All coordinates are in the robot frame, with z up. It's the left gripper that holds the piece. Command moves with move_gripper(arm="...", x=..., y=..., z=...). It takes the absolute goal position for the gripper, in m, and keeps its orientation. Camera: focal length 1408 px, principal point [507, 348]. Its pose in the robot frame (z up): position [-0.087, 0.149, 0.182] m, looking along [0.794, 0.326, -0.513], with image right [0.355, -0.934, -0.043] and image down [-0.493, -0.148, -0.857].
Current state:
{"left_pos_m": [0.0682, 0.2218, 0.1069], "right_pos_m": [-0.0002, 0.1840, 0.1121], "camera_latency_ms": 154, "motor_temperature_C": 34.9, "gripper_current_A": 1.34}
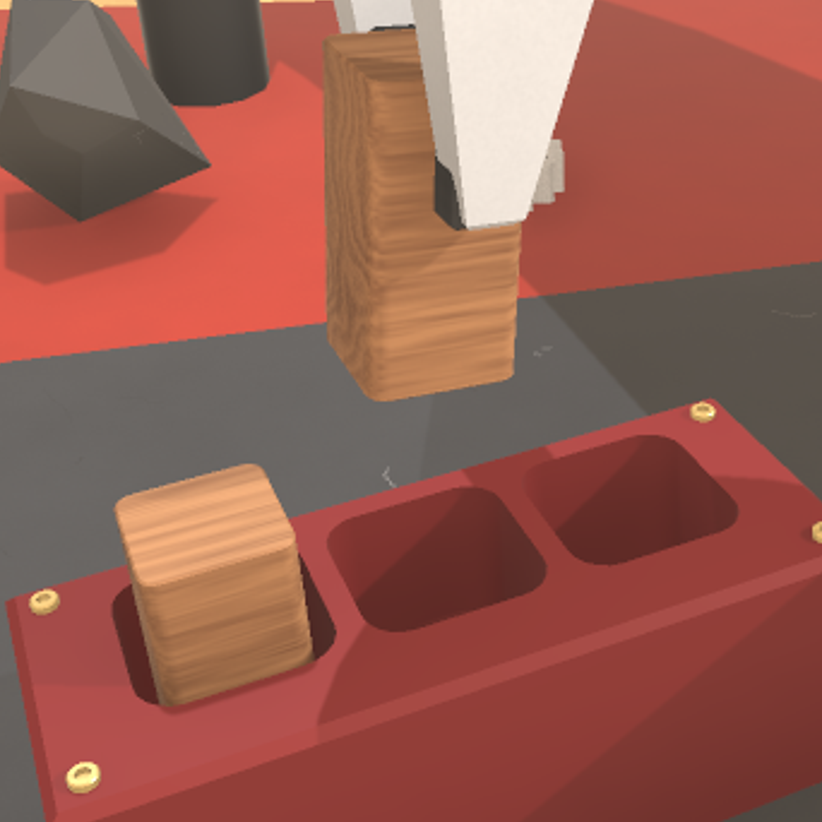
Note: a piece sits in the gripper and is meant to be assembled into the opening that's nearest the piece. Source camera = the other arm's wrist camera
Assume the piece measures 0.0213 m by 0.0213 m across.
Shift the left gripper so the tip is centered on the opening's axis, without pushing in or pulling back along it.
move_gripper(arm="left", x=0.0657, y=0.2207, z=0.1069)
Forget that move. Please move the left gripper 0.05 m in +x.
move_gripper(arm="left", x=0.1182, y=0.2218, z=0.1069)
